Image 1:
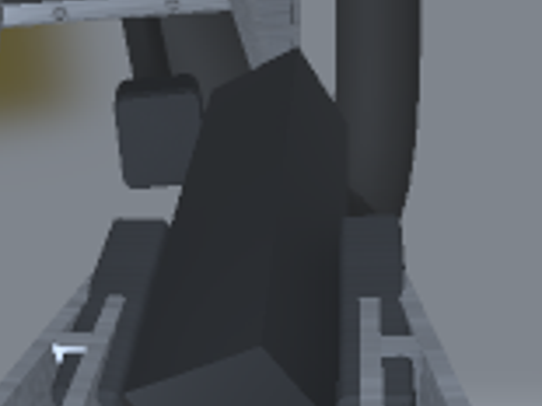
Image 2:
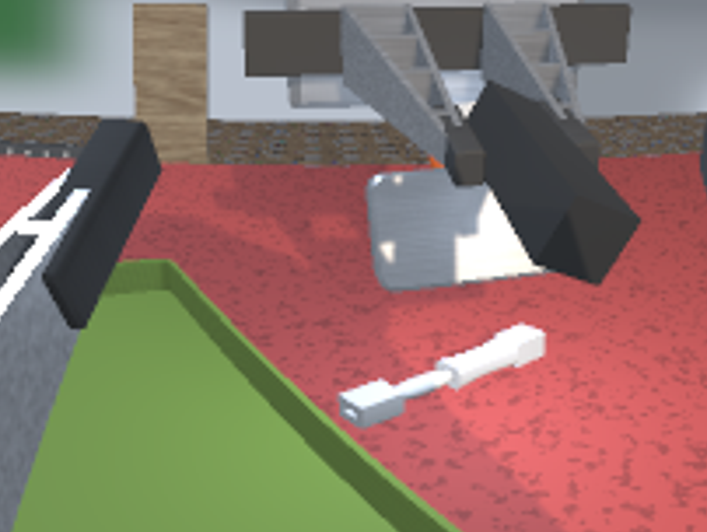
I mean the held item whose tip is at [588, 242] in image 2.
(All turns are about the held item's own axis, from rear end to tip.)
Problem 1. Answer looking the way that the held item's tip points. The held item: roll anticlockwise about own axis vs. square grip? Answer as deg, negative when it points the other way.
+27
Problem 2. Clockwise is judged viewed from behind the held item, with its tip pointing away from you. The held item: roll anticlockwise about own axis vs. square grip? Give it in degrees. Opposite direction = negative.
+27
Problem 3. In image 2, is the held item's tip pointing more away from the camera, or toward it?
Toward
